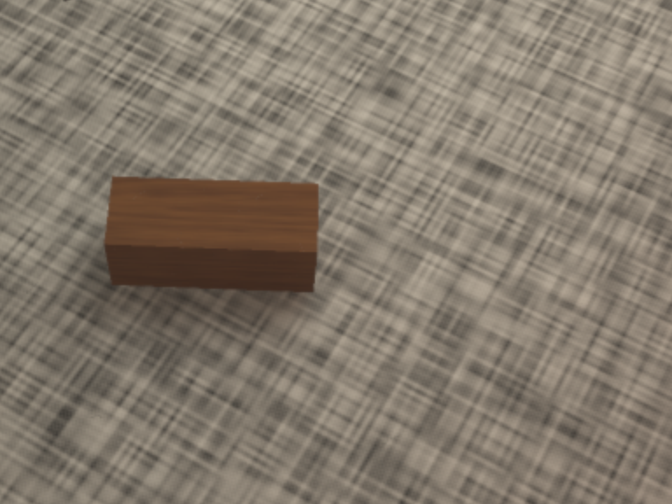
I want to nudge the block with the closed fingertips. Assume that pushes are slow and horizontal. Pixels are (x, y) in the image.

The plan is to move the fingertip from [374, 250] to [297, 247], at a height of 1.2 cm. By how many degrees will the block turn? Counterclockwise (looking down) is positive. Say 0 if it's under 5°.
0
